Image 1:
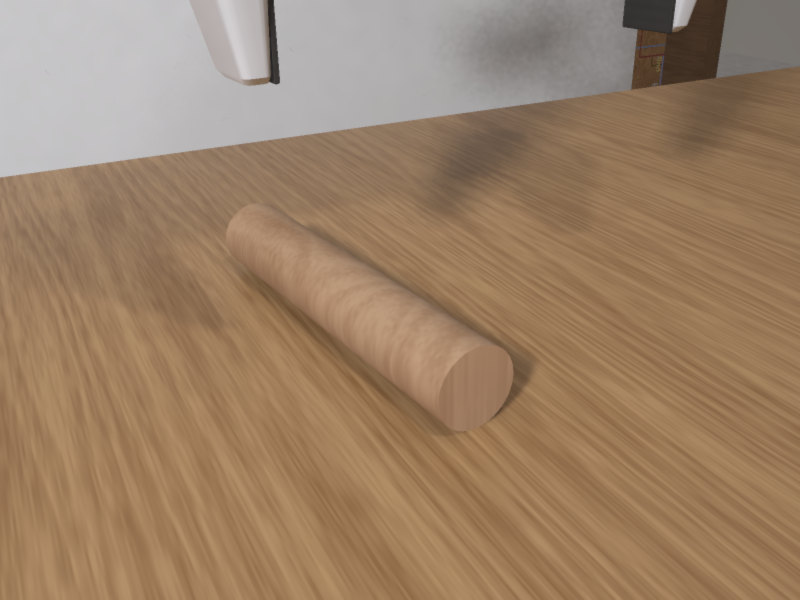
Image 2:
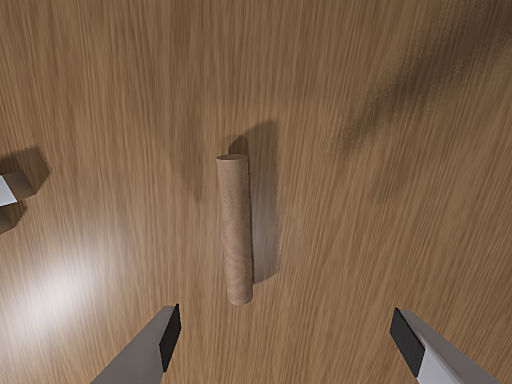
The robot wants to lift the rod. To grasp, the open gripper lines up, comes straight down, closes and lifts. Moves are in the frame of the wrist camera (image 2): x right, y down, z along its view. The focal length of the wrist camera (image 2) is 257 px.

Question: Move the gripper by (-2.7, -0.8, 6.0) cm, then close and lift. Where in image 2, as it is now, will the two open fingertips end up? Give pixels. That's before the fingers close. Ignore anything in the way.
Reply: (166, 263) and (307, 265)

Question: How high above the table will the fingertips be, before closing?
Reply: 0.7 cm

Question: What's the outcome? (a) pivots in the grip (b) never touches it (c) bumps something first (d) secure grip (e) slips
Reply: d
